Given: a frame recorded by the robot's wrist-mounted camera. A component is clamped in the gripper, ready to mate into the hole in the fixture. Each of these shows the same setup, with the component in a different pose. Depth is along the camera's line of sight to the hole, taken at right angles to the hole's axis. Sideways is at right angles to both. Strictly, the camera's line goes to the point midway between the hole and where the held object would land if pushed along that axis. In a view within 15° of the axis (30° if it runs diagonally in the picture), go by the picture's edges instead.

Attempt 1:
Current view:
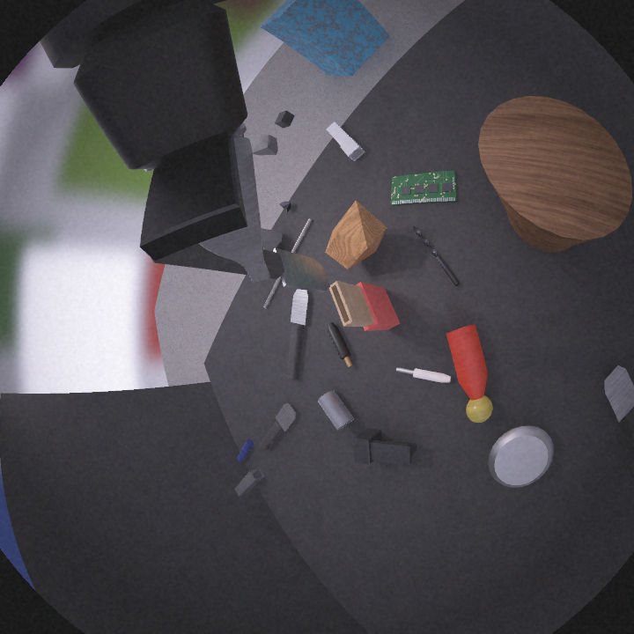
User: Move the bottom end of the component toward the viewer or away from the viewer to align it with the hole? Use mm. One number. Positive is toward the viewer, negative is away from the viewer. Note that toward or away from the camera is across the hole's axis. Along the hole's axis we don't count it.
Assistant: 9.1
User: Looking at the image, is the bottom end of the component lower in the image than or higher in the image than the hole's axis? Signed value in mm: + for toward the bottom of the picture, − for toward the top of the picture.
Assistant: -16.6
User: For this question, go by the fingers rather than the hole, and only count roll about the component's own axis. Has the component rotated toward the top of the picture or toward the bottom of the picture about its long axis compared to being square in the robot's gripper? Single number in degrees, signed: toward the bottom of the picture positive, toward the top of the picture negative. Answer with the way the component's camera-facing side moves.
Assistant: -2
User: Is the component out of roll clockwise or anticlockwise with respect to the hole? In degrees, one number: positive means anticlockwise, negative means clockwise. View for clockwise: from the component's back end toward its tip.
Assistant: 0
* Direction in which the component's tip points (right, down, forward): [0.67, 0.02, 0.75]
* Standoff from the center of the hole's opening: 9.0 mm

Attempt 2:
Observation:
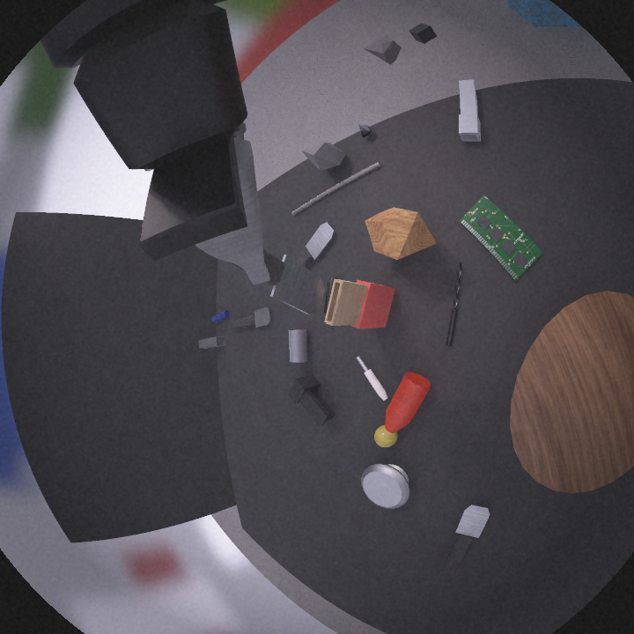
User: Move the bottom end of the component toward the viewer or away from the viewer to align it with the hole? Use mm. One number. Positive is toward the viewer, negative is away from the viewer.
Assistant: 3.2
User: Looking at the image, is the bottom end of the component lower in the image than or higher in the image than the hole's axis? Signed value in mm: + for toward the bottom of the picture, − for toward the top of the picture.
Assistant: -0.8
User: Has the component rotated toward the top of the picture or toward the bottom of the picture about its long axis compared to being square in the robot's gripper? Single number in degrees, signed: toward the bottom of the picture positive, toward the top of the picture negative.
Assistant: 30
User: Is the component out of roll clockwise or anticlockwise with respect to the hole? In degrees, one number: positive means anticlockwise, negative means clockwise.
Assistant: 13
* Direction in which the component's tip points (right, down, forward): [0.60, 0.30, 0.75]
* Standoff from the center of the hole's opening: 8.8 mm

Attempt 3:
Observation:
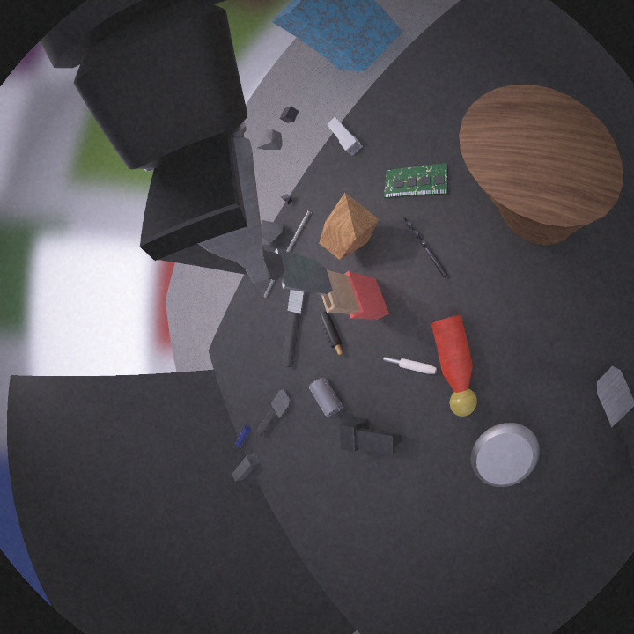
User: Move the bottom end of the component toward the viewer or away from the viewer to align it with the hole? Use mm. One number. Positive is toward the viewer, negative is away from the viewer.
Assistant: -9.1
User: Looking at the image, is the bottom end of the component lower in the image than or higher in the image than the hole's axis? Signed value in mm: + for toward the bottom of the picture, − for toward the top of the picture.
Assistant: -7.8
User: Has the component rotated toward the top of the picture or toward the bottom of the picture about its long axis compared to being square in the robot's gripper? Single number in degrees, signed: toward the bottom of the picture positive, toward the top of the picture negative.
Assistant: 0
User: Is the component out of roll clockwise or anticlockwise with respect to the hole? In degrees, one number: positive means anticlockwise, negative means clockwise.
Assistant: 0
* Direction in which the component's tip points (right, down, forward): [0.70, 0.06, 0.71]
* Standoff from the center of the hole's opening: 7.0 mm

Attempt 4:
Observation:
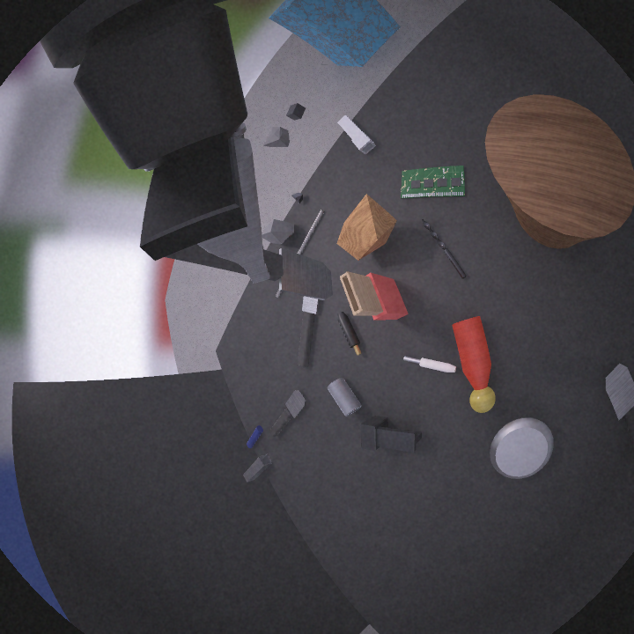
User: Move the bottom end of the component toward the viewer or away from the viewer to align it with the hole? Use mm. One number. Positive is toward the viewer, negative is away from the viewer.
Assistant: 2.1
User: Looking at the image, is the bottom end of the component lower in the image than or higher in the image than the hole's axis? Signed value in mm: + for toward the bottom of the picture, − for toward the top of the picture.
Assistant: -4.8
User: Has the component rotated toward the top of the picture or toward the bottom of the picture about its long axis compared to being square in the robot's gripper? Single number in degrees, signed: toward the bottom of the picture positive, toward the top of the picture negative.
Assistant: 12
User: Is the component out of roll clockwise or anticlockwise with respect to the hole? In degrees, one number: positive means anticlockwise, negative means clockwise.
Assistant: -12
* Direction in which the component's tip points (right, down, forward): [0.73, 0.11, 0.67]
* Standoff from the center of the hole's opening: 19.6 mm

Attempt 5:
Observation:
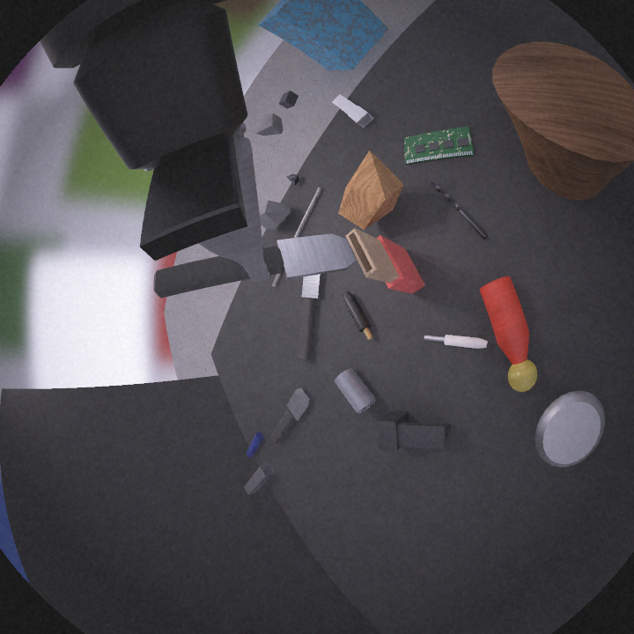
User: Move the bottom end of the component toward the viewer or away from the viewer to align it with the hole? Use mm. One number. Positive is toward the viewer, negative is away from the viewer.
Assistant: 3.1
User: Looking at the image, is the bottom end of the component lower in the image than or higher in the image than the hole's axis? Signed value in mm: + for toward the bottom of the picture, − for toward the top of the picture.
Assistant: 1.0
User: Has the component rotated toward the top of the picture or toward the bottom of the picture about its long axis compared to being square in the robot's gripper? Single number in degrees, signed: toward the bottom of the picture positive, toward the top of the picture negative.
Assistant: -4
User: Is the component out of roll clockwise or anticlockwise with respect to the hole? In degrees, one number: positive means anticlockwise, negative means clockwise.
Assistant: 1
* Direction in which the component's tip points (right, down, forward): [0.94, -0.20, 0.27]
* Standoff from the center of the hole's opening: 5.0 mm

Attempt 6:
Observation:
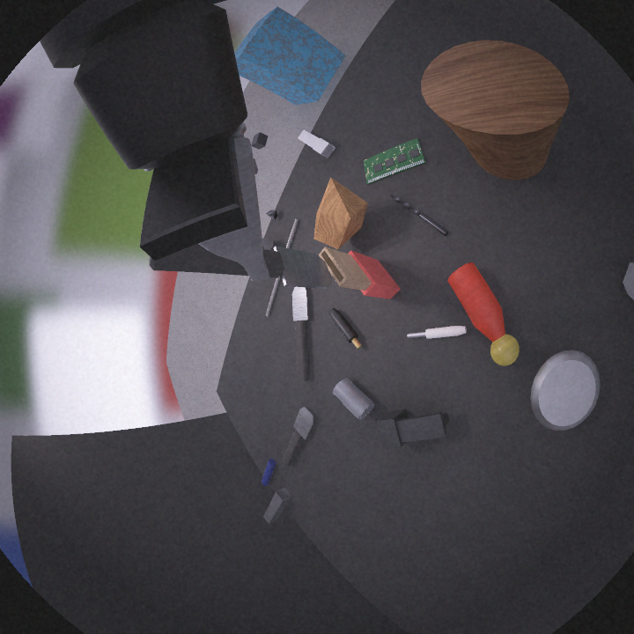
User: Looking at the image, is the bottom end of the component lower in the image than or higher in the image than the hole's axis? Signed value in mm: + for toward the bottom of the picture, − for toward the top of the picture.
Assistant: 4.9
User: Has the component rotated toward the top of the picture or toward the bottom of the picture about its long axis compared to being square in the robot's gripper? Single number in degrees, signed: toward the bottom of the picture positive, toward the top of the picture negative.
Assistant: 0
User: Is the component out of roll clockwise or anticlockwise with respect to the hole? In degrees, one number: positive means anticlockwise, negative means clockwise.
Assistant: -14
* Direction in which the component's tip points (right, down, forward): [0.70, -0.03, 0.71]
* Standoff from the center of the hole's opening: 2.2 mm

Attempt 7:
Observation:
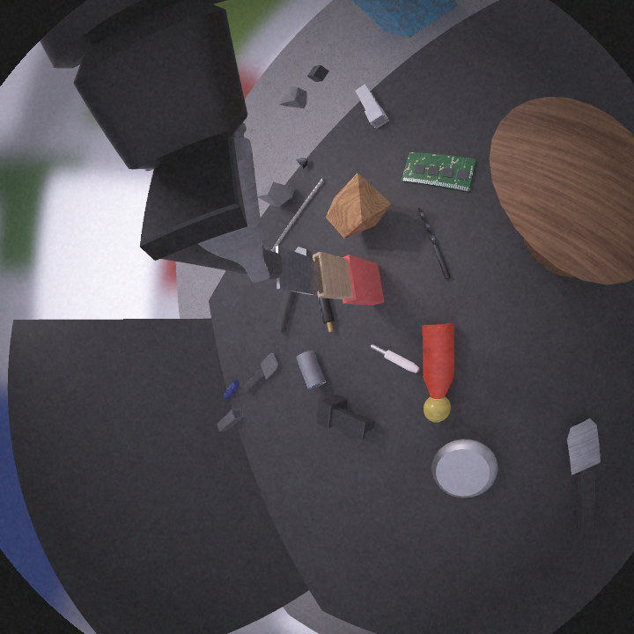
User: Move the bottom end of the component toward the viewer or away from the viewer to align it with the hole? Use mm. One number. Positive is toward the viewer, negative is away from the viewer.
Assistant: -0.9
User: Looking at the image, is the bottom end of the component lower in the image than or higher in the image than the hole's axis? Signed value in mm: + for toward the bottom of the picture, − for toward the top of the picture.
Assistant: 2.7
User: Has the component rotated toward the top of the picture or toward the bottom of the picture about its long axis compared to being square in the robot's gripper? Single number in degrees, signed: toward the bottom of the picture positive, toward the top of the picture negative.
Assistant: 17
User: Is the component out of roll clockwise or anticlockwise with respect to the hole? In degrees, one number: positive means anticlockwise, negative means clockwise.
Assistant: -3
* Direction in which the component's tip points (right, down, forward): [0.57, 0.03, 0.82]
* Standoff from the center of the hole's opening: 0.7 mm

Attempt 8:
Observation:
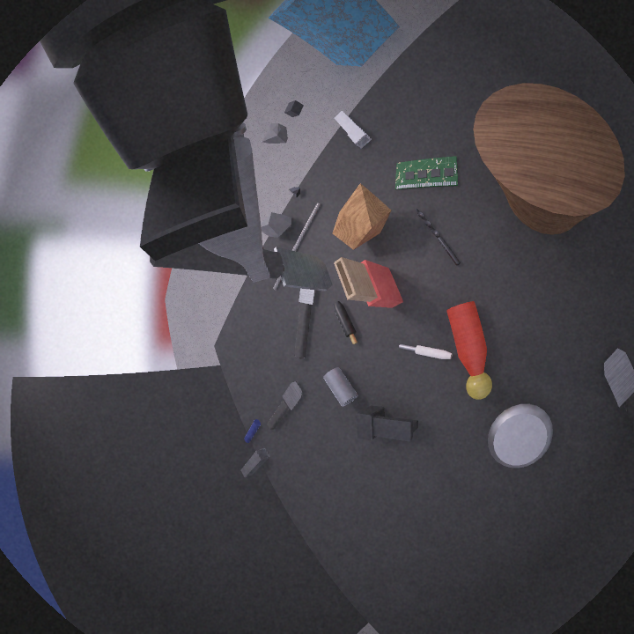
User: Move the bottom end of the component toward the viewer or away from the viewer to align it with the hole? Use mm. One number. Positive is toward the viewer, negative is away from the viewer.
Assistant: 0.0
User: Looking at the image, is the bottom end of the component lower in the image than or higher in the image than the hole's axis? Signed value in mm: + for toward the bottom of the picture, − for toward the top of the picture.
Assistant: 0.0
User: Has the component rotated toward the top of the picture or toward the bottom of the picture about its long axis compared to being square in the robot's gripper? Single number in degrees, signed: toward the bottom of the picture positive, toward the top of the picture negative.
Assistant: 0
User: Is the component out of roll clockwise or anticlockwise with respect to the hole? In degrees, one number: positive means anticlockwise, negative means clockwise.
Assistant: 0
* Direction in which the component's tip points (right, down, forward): [0.70, 0.00, 0.72]
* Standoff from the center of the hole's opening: 17.7 mm
